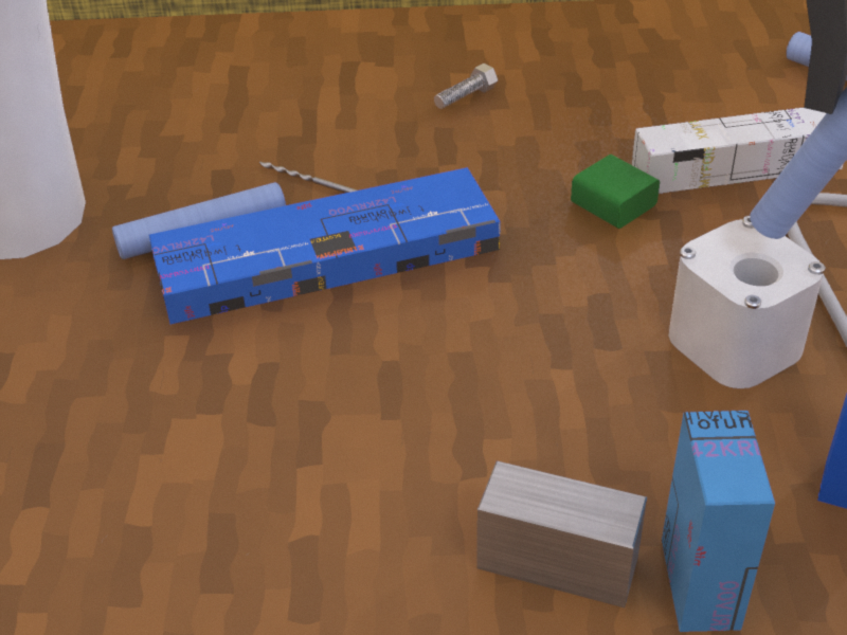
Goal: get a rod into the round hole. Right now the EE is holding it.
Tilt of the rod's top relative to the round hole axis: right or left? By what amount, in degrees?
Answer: Right, 21°

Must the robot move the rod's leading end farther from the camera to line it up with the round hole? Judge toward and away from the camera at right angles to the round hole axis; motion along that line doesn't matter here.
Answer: No

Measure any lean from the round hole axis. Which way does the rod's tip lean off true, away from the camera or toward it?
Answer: Away

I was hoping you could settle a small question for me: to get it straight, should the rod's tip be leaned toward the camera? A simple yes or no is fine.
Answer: Yes

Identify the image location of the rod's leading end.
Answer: [767, 224]

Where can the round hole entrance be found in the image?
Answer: [756, 269]

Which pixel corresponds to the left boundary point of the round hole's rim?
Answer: [734, 265]

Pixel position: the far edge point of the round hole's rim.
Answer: [759, 255]

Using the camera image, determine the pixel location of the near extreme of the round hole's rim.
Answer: [753, 283]

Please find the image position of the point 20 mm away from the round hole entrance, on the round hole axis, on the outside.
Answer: [764, 228]

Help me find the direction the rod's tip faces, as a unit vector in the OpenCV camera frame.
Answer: [-0.29, 0.59, 0.75]

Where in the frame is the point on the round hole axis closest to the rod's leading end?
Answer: [764, 232]

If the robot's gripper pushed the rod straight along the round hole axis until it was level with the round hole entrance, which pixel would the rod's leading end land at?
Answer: [759, 261]
